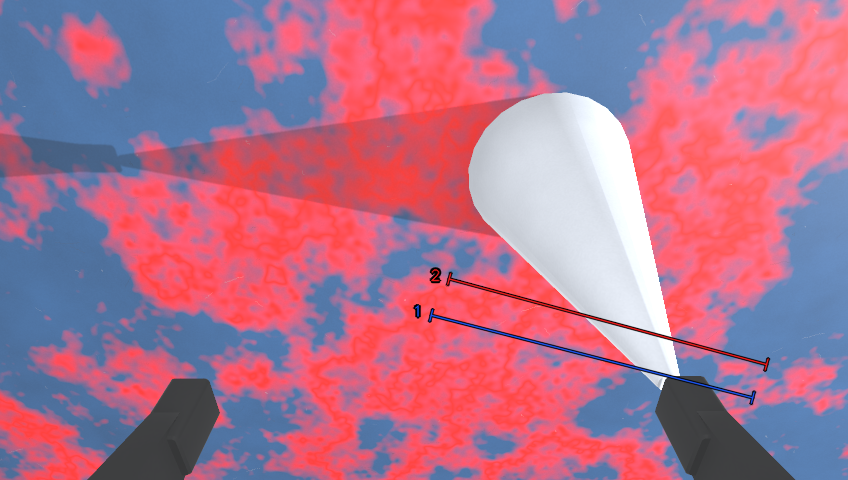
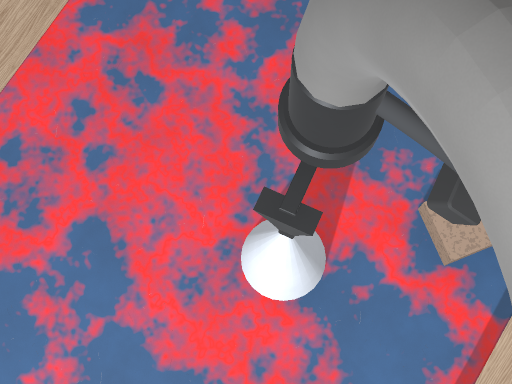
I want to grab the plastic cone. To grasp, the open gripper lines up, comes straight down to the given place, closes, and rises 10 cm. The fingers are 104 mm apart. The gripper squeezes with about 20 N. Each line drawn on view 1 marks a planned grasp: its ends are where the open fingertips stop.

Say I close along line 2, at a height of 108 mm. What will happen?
It's held firmly, and lifts cleanly.
